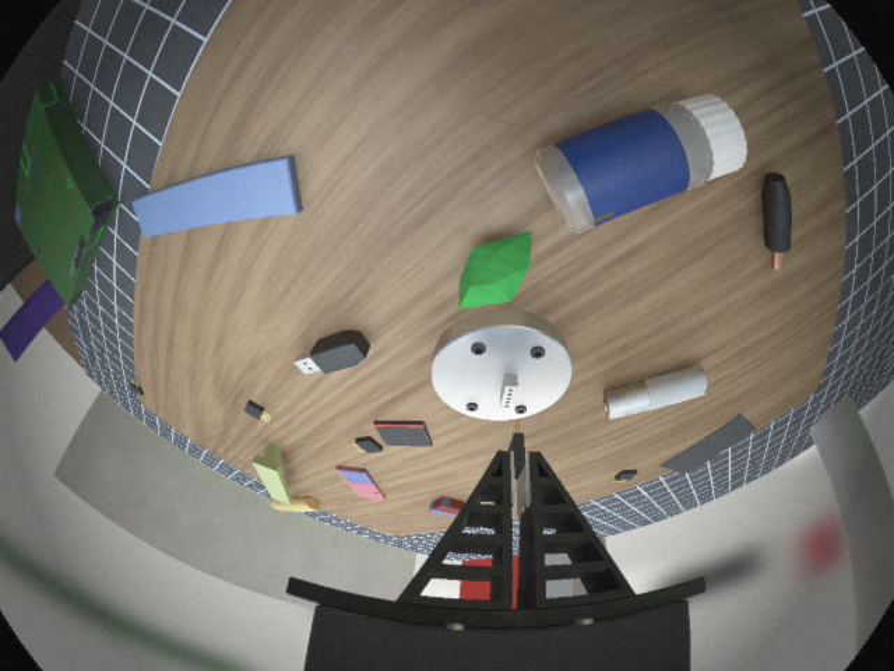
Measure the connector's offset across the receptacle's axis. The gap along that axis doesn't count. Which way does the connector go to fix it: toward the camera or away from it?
Toward the camera, 3 mm.

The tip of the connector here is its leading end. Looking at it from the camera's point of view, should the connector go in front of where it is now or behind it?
front

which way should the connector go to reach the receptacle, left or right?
left

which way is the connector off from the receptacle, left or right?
right

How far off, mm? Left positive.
-2 mm
